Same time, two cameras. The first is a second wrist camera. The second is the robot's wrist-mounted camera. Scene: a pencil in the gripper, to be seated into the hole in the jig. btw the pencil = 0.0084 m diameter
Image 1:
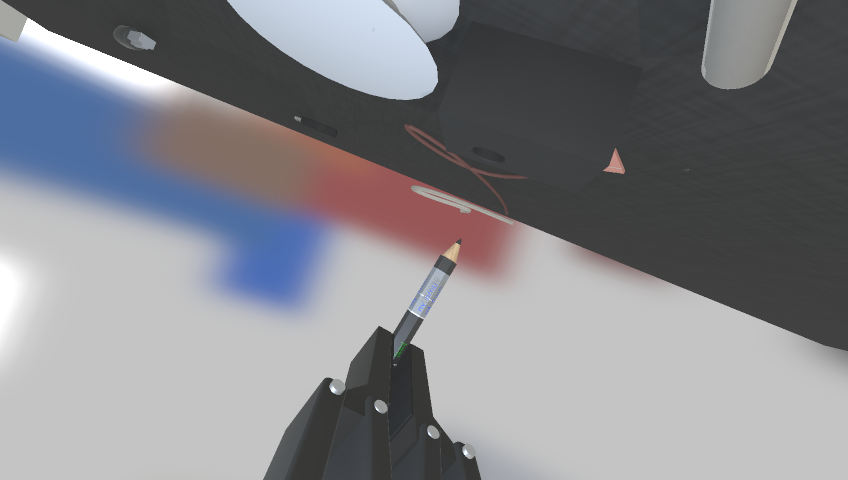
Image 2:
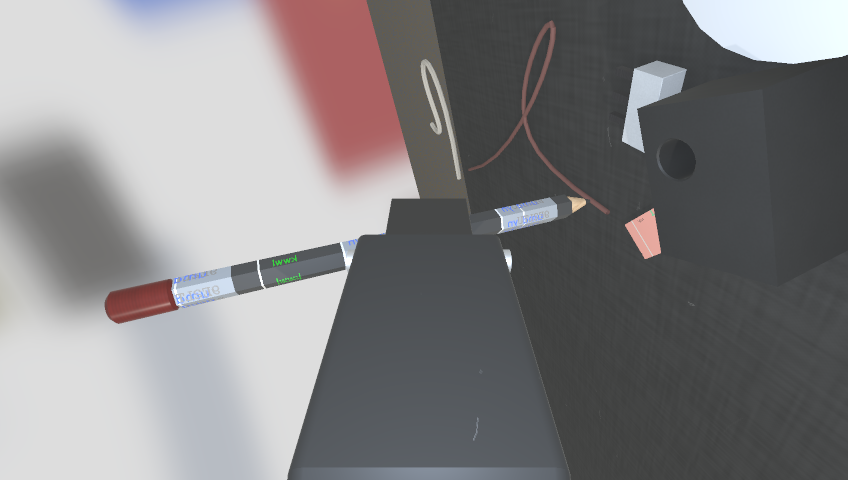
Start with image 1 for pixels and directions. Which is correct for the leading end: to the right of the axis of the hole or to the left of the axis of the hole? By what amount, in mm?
1.4 mm right

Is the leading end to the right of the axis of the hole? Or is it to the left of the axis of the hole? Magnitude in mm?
1.4 mm right

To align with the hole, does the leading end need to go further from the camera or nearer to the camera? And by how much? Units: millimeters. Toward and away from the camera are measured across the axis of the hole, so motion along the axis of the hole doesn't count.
0.8 mm further

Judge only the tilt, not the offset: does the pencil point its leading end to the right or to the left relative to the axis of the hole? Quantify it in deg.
11 deg right

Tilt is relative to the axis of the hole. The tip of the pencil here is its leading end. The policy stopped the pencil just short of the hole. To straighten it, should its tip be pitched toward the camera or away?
Its tip should be pitched toward the camera.
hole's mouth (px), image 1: (488, 155)
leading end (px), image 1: (460, 239)
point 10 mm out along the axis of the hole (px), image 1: (480, 176)
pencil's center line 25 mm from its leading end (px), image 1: (431, 287)
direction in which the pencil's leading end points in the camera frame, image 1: [0.52, -0.85, 0.10]
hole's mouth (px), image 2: (675, 160)
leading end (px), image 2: (589, 200)
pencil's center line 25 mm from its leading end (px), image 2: (530, 214)
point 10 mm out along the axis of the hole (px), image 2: (653, 169)
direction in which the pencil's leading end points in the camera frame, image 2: [0.93, -0.21, 0.29]
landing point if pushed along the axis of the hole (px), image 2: (677, 163)
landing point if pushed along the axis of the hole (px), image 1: (491, 156)

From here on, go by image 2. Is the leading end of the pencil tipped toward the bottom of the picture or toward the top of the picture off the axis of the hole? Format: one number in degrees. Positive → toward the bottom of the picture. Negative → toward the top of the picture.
8
